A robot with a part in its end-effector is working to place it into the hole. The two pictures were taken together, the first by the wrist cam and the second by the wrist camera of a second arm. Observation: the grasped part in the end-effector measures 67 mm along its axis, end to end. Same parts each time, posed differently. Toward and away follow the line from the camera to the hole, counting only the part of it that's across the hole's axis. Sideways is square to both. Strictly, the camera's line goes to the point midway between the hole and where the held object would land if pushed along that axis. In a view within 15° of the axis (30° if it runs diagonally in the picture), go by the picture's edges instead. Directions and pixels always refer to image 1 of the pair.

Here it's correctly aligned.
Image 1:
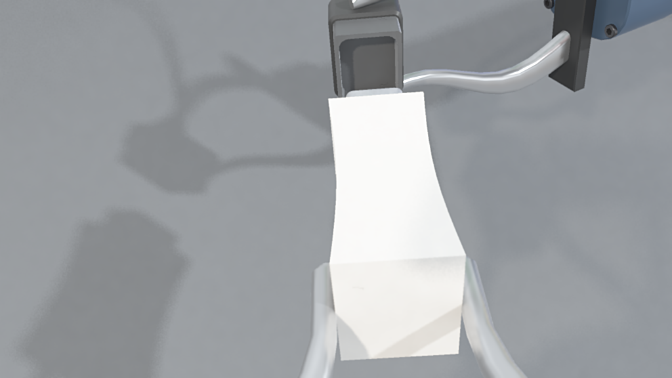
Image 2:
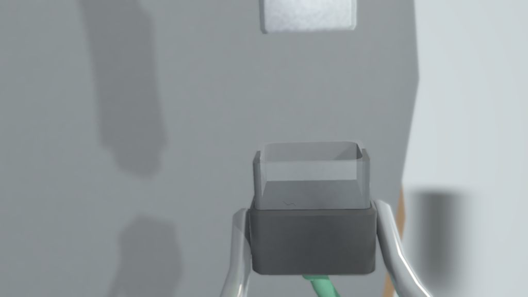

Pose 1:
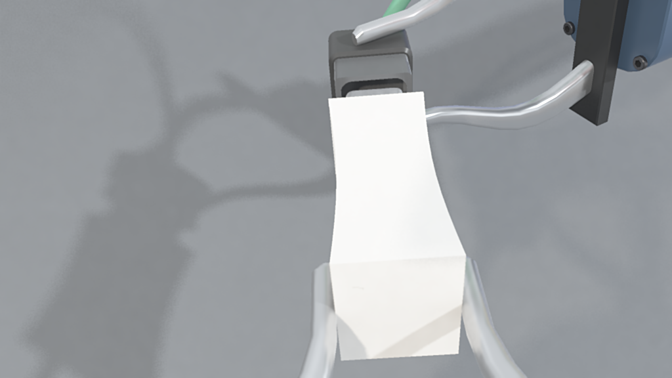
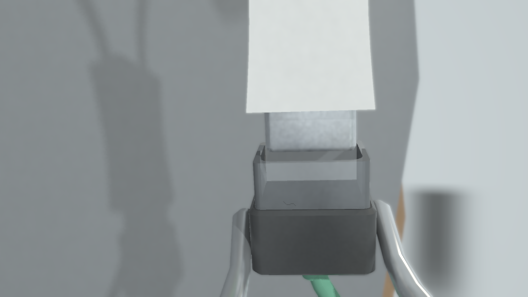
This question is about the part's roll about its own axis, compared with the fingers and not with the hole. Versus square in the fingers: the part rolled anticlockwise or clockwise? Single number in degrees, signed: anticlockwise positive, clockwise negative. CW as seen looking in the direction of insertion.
0
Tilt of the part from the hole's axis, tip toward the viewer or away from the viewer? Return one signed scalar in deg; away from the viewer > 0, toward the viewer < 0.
0
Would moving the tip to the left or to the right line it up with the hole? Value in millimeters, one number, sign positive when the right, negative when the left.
0.1
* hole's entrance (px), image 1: (375, 118)
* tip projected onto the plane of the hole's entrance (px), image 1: (374, 118)
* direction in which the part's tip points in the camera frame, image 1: [-0.01, -0.62, 0.79]

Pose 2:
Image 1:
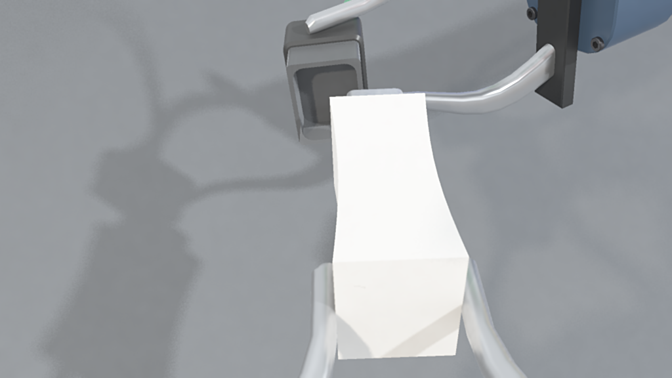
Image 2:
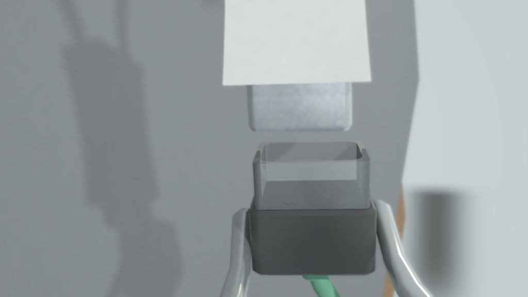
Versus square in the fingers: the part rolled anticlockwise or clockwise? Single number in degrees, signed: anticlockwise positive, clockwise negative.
-2
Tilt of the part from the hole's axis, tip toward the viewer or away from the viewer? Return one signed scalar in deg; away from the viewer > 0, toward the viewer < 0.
0
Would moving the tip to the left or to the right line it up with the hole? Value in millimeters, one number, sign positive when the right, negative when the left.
-12.5
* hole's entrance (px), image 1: (328, 103)
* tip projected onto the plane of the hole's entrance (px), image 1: (372, 104)
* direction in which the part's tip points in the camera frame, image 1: [-0.02, -0.62, 0.79]

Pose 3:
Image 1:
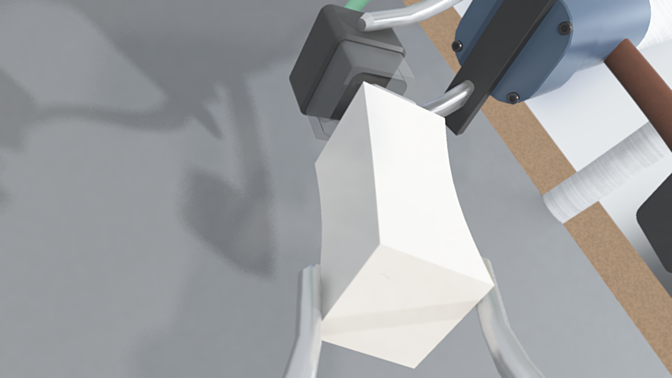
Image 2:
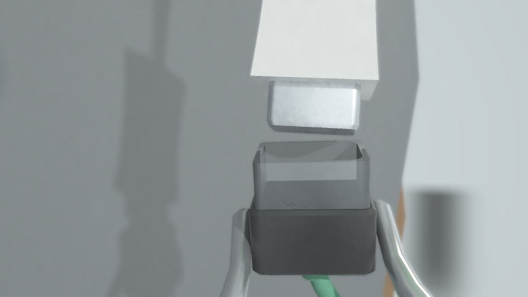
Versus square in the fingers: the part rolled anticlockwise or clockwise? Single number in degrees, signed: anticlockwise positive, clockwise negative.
-31
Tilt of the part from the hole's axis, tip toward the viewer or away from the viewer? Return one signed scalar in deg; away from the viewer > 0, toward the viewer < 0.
17
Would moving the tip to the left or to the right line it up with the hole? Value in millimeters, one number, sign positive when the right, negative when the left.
-1.3
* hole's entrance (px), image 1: (364, 109)
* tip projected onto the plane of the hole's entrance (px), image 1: (369, 108)
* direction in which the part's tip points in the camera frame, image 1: [-0.01, -0.62, 0.79]

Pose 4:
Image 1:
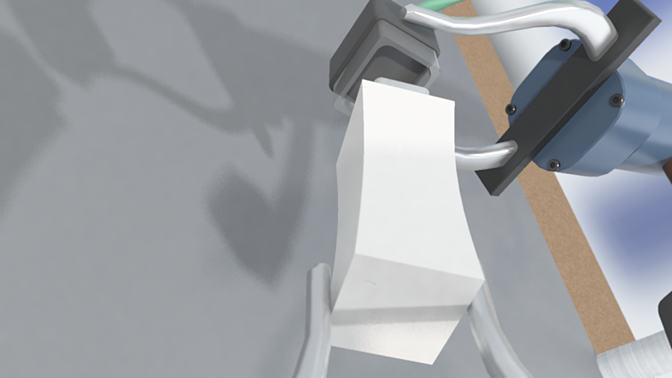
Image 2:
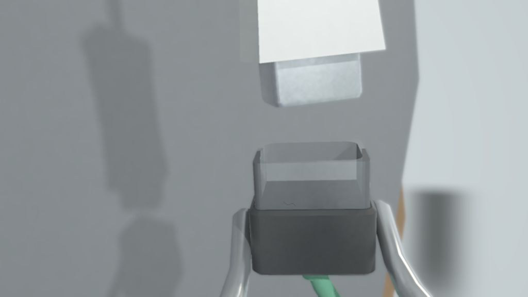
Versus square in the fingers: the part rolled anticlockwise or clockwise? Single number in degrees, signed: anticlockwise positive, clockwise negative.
-18
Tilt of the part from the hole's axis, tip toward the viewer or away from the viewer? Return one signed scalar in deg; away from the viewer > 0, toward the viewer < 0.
-2
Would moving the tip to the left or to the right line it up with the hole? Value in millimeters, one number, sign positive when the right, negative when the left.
-0.8
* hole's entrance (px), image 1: (385, 89)
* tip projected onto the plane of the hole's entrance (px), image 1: (388, 89)
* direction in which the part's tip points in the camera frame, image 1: [0.06, -0.65, 0.75]
